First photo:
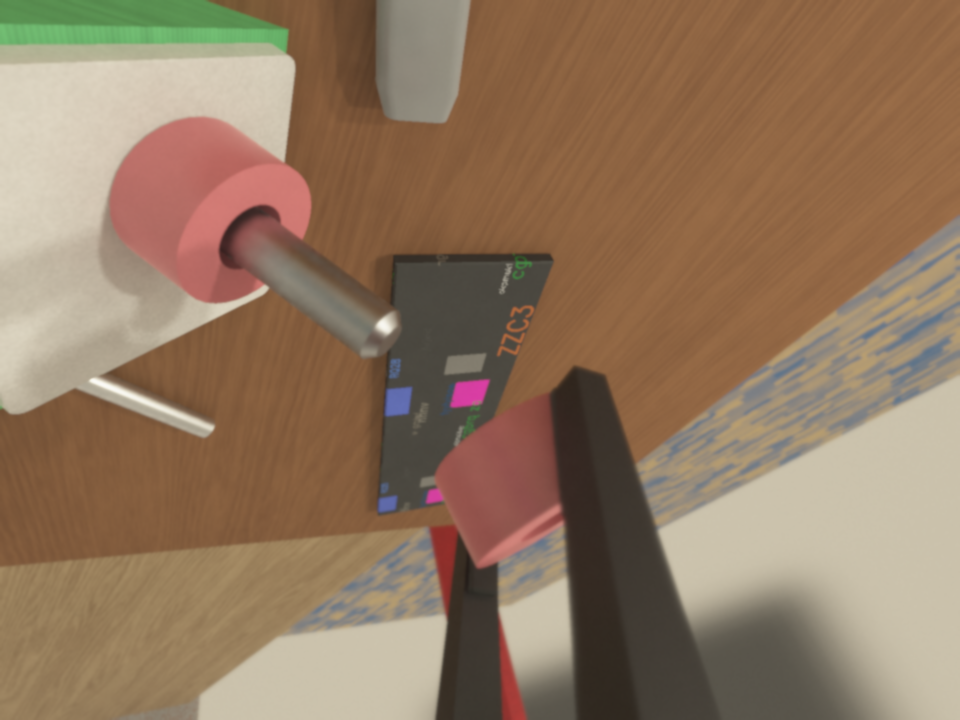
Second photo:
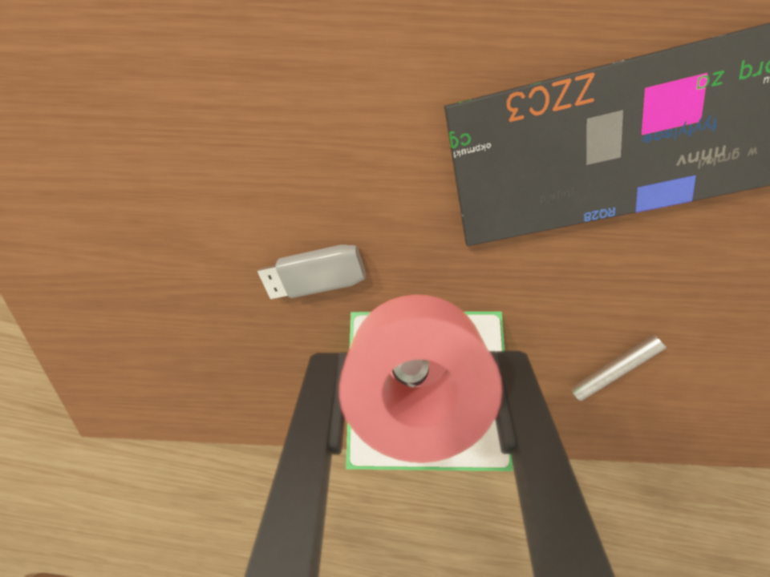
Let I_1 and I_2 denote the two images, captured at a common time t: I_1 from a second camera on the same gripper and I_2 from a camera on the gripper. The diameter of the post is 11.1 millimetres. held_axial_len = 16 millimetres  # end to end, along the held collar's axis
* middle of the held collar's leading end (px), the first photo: x=510, y=439
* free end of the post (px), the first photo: x=389, y=341
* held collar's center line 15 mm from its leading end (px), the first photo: x=555, y=514
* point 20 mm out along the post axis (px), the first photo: x=475, y=405
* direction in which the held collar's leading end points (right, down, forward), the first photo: [-0.48, -0.76, 0.44]
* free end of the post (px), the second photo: x=410, y=363
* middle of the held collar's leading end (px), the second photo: x=417, y=358
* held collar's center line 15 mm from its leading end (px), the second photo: x=419, y=392
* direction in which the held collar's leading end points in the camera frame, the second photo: [0.03, -0.25, 0.97]
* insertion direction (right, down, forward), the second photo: [0.04, 0.25, 0.97]
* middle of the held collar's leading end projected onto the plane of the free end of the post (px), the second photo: x=414, y=364
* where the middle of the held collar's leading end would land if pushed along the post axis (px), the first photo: x=386, y=346
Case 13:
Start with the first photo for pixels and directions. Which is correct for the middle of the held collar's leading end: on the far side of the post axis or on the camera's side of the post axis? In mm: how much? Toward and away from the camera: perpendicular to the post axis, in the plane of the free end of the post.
far side, 0.7 mm
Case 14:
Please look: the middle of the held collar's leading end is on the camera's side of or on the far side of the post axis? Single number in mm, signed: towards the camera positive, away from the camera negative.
-0.7
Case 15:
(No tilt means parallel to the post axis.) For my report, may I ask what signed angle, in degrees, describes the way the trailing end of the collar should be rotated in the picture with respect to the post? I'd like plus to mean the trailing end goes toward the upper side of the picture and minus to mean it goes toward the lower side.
+21°
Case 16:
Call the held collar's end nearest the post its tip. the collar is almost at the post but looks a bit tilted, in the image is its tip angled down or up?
its tip is angled up.
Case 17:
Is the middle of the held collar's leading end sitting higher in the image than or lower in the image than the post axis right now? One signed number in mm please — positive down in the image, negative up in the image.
1.1
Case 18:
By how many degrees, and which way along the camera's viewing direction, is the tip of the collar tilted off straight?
20° away from the camera
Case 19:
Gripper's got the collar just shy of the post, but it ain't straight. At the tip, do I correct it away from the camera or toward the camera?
Toward
